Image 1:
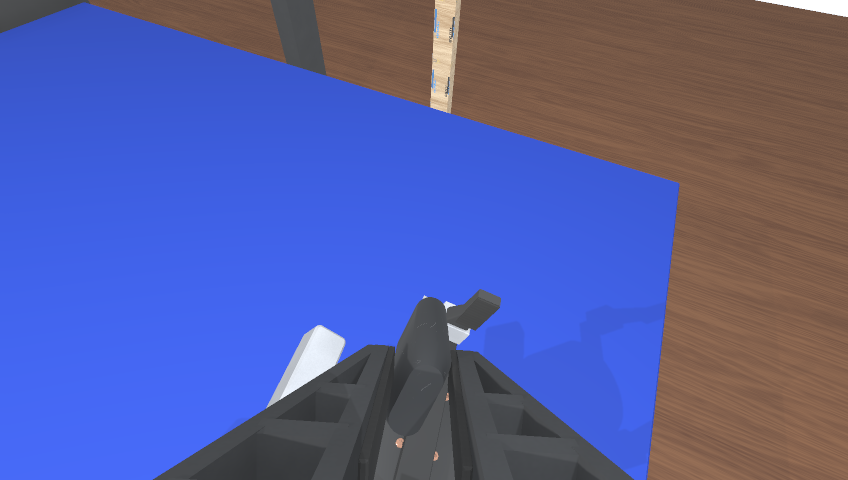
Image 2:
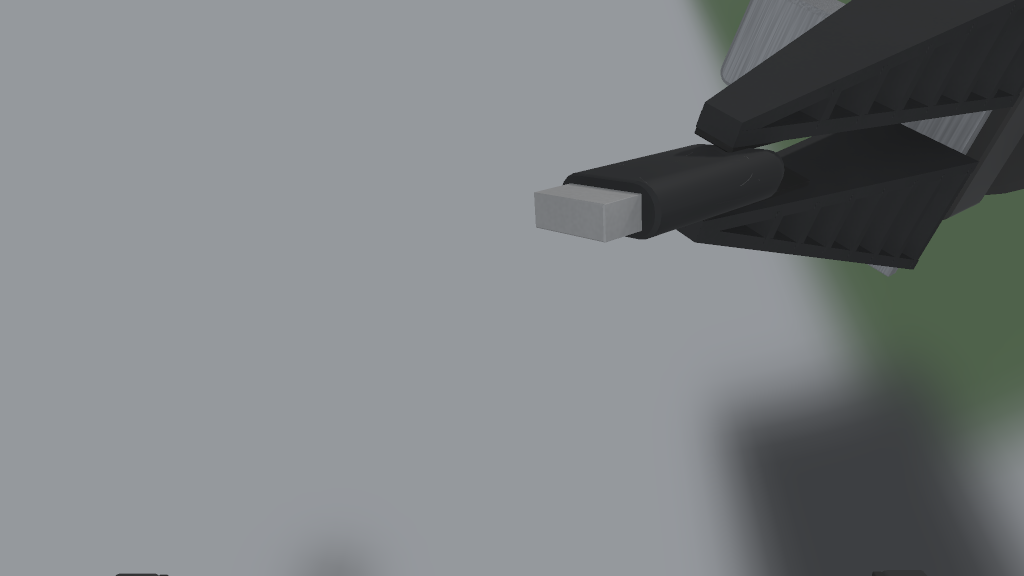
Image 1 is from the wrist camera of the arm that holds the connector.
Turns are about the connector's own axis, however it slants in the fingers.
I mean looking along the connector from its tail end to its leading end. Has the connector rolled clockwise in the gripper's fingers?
Yes
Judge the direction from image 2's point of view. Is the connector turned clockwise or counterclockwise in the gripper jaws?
Counterclockwise
